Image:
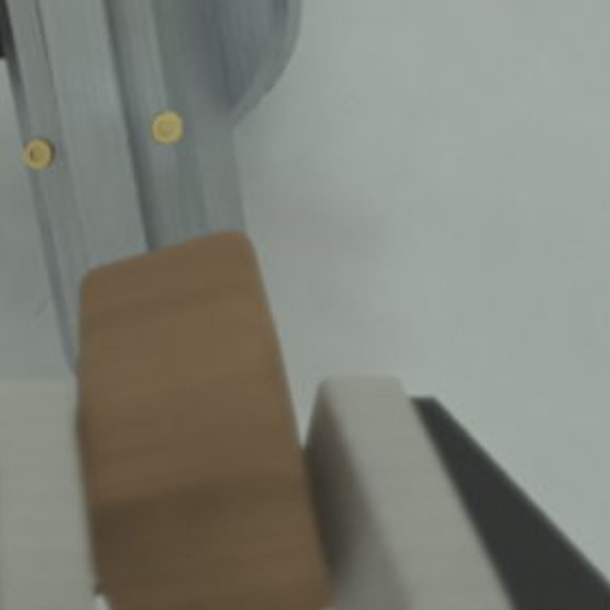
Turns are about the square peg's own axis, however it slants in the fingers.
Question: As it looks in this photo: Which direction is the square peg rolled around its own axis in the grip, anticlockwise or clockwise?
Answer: anticlockwise

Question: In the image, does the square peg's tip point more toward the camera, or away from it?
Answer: away

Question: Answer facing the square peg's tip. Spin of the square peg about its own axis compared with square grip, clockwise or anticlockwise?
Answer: clockwise
